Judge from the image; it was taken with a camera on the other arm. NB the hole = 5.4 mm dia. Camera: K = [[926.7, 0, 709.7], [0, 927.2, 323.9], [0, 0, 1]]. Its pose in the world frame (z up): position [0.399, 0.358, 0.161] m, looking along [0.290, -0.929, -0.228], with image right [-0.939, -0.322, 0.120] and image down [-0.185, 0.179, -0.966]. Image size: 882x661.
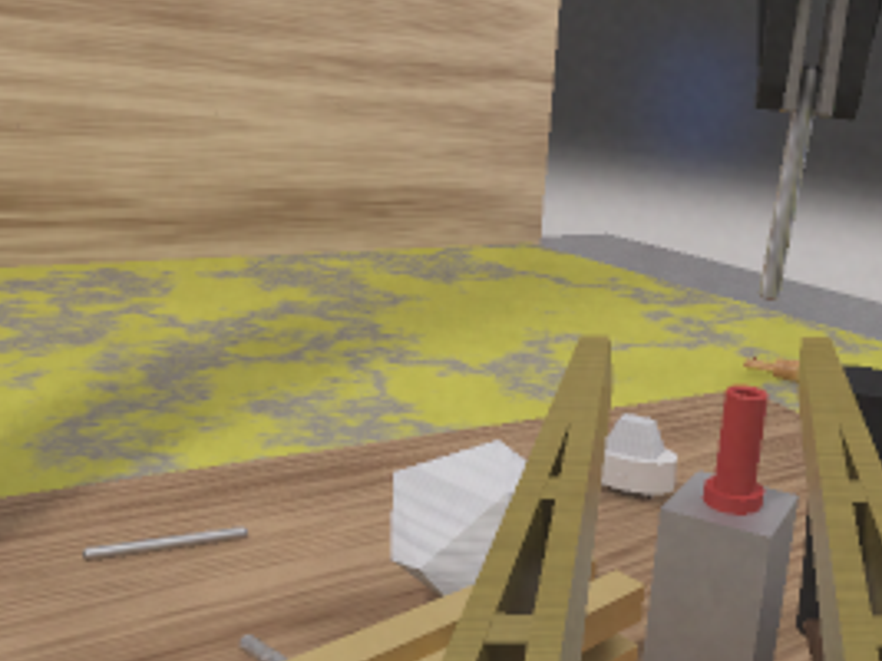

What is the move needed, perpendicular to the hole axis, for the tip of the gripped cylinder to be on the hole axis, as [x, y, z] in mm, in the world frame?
[2.8, -4.1, 0.0]
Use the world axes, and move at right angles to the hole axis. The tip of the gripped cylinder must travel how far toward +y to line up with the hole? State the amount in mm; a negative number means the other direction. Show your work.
Move to the right ≈ -1.7 mm, along [-0.97, -0.24, 0.00]
Move further from the camera ≈ 4.6 mm, along [0.24, -0.97, 0.00]
y: -1.7 × -0.24 + 4.6 × -0.97 = -4.1 mm
Final answer: -4.1
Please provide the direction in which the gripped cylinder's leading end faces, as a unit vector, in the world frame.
[0.05, -0.01, -1.00]
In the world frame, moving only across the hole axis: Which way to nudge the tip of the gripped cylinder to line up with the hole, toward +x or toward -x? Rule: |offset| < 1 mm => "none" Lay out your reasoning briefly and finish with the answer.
Move to the right ≈ -1.7 mm, along [-0.97, -0.24, 0.00]
Move further from the camera ≈ 4.6 mm, along [0.24, -0.97, 0.00]
x: -1.7 × -0.97 + 4.6 × 0.24 = 2.8 mm
Final answer: +x
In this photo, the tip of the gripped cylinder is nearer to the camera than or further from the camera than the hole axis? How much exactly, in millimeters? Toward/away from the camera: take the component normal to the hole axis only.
Unclear from this view: somewhere between 10.0 mm nearer and 1.0 mm further. I'd look again from closer, or from another side.
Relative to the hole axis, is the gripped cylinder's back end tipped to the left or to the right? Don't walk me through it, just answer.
Right
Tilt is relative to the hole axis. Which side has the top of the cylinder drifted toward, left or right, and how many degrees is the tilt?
Right, 3°
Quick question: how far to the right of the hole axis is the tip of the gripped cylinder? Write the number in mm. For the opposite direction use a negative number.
1.7
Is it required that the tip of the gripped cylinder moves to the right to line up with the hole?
No
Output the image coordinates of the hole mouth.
[747, 391]
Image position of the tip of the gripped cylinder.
[768, 298]
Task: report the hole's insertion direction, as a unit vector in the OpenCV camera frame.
[-0.12, 0.97, 0.23]
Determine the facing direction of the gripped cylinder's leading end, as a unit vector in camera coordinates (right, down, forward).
[-0.17, 0.95, 0.25]
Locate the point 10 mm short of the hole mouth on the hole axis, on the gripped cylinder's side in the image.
[753, 346]
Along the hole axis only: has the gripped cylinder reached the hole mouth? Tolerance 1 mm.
No
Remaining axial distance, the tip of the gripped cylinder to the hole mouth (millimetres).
21.5 mm
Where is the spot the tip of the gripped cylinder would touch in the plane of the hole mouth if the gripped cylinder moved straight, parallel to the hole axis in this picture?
[754, 398]
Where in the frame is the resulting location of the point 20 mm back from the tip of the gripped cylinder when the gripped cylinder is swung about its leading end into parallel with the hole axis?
[781, 200]
